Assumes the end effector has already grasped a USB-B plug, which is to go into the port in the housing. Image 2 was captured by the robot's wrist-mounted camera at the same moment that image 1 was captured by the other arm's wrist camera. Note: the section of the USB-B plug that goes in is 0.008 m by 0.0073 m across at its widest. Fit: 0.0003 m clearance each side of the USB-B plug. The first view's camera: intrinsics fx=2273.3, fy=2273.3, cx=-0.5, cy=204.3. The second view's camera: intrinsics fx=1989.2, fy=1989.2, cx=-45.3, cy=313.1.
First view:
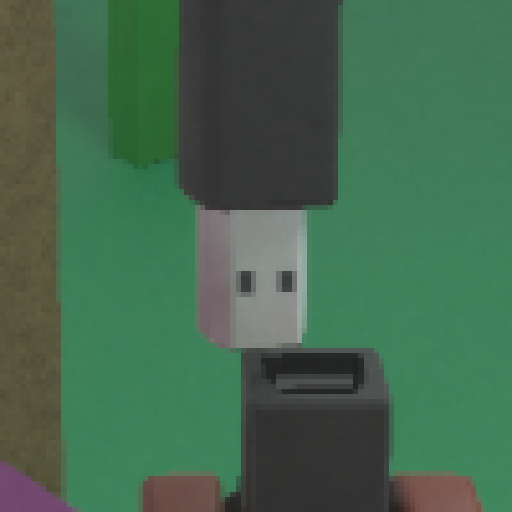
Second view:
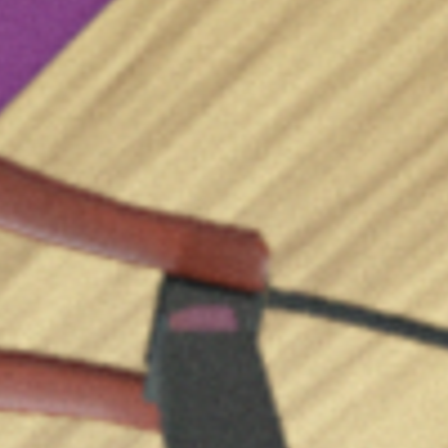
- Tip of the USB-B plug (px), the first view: [254, 339]
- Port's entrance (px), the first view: [315, 373]
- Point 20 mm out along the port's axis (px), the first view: [321, 147]
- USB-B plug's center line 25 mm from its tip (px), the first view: [257, 40]
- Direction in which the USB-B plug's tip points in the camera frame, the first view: [0.01, 0.98, 0.18]
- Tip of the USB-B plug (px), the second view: [199, 337]
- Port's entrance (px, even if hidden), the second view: [193, 368]
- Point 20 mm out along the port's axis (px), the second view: [176, 426]
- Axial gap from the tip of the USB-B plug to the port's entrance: 3.1 mm
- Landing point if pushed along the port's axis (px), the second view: [202, 329]
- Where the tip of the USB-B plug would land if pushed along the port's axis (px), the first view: [253, 373]

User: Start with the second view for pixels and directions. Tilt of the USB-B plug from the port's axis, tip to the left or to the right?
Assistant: Left

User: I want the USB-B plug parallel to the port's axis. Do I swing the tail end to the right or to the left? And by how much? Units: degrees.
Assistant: Left, 10 degrees

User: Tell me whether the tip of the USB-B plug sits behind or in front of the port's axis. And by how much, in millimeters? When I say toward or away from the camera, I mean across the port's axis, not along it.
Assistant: In front, 5.1 mm

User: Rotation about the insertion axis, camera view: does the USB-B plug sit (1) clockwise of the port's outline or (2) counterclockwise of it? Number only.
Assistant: 2

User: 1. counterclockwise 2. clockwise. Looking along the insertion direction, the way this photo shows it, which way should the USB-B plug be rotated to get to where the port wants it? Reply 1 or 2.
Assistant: 2
